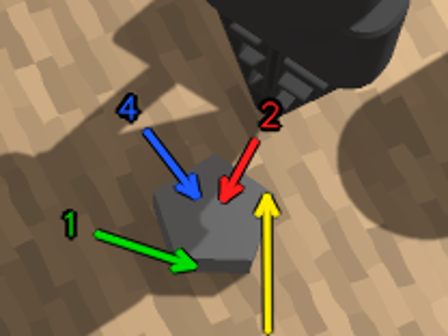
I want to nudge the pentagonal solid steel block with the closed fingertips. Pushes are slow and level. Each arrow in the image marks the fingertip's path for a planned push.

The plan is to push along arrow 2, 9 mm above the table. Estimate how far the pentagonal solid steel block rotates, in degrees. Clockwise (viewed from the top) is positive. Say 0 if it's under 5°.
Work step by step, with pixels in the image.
The push goes from (254, 141) to (223, 198).
In the image, it goes mostly down.
The center of mass is at (213, 218).
The push's line passes through the center of mass.
Pushing down, through the center of mass, slides it with almost no turn.
Answer: 0
